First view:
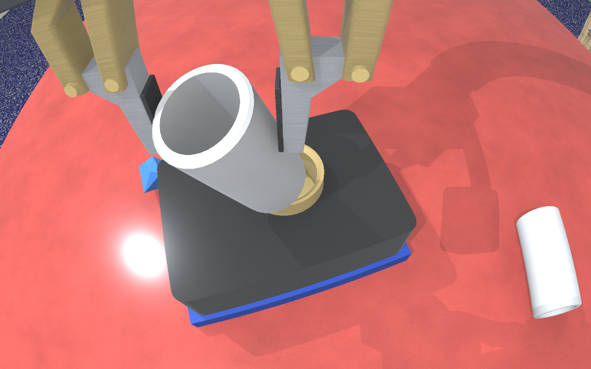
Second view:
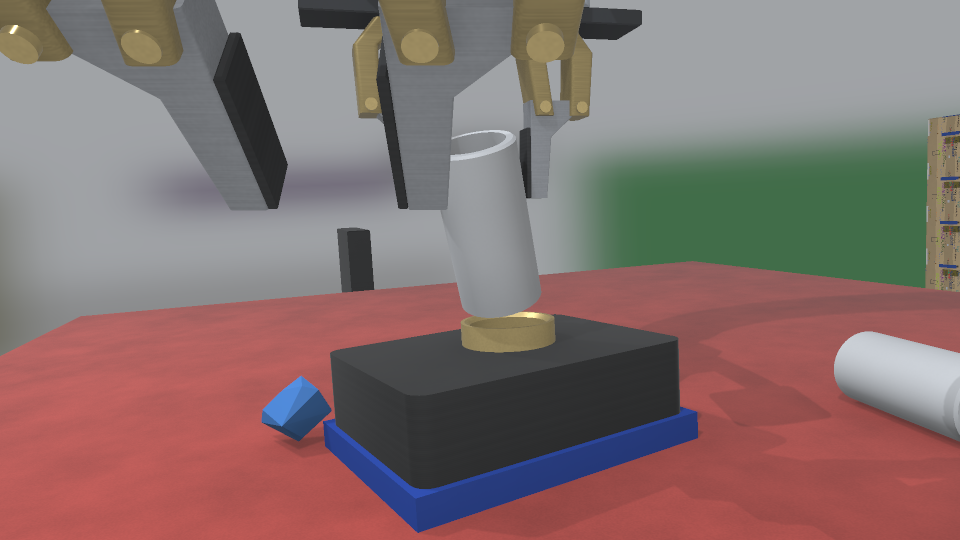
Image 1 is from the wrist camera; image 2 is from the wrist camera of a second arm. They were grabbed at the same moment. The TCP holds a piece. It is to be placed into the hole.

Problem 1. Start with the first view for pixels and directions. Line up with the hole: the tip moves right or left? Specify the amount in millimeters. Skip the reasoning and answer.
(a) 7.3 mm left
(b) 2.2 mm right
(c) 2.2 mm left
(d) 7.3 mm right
d

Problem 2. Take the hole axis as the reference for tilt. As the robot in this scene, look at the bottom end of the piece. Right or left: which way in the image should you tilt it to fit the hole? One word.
left

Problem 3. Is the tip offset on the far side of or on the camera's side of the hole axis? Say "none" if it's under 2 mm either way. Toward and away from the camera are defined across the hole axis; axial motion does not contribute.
Camera's side

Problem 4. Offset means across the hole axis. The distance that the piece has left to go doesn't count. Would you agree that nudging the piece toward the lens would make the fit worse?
Yes

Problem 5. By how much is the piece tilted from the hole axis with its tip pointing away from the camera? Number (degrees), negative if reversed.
16
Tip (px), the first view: [269, 176]
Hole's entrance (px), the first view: [283, 170]
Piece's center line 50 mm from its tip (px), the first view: [222, 134]
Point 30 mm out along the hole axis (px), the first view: [279, 131]
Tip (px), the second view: [501, 296]
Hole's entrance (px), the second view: [507, 319]
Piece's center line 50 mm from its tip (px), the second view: [479, 185]
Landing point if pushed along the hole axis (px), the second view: [502, 325]
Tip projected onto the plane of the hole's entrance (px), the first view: [272, 191]
